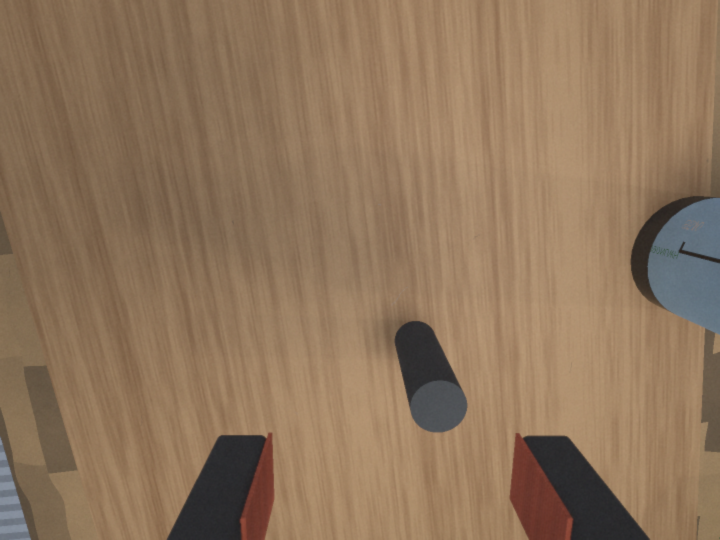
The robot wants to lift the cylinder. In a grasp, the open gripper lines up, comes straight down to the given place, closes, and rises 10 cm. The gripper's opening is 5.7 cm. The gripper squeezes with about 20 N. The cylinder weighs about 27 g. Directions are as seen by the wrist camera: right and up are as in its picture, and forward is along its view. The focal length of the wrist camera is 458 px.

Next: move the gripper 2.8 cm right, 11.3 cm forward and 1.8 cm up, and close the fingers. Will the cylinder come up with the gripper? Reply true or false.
false
